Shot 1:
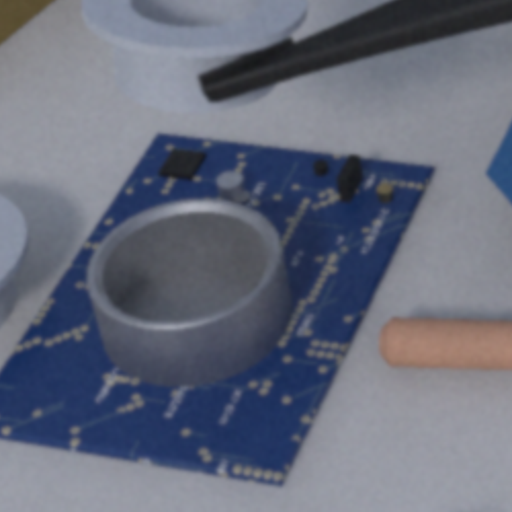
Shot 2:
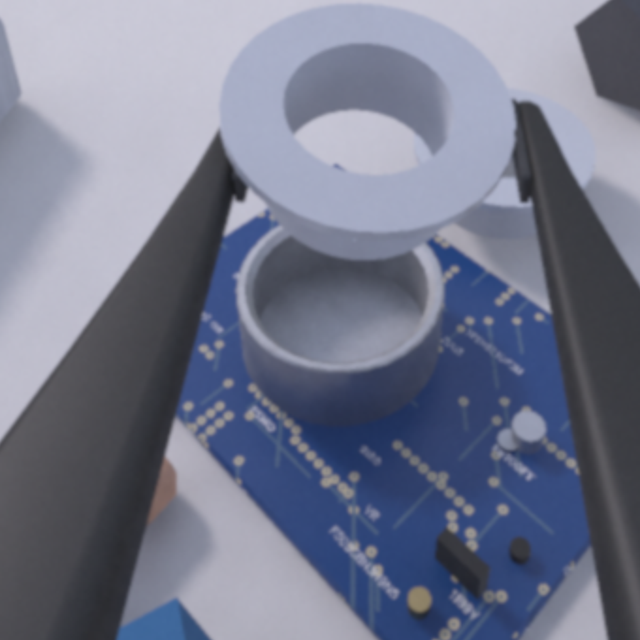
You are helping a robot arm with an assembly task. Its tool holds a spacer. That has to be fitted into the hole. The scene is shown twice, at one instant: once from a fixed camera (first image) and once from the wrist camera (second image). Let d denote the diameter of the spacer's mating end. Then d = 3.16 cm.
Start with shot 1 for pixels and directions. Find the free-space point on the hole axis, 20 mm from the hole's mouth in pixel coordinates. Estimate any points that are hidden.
(166, 183)

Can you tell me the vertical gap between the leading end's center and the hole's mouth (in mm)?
39.2 mm

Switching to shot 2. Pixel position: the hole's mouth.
(340, 281)

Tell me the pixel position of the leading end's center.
(359, 170)

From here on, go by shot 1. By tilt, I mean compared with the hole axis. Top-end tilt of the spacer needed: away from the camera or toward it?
The top end needs tilting 8° toward the camera.

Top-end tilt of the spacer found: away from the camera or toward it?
The top end is tilted 8° away from the camera.

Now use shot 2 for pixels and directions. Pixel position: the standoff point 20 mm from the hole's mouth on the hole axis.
(339, 206)

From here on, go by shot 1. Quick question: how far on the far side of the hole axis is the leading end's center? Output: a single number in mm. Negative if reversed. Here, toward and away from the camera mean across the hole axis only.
6.3

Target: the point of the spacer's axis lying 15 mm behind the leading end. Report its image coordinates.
(195, 4)

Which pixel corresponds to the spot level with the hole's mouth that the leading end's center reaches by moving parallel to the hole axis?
(229, 230)

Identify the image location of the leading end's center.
(197, 75)

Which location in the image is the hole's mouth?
(184, 260)

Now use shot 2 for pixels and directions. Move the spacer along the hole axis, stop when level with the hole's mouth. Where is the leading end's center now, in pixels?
(358, 331)

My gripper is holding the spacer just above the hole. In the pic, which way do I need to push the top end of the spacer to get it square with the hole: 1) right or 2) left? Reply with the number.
2

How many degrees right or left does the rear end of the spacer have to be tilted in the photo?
5° left.

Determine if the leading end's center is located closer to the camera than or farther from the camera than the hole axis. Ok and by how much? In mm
Closer, 11.6 mm

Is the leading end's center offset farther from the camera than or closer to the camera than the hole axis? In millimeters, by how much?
Closer, 11.6 mm

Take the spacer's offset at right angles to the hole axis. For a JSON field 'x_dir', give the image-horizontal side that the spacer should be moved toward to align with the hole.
left

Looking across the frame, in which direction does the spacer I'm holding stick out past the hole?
To the right.
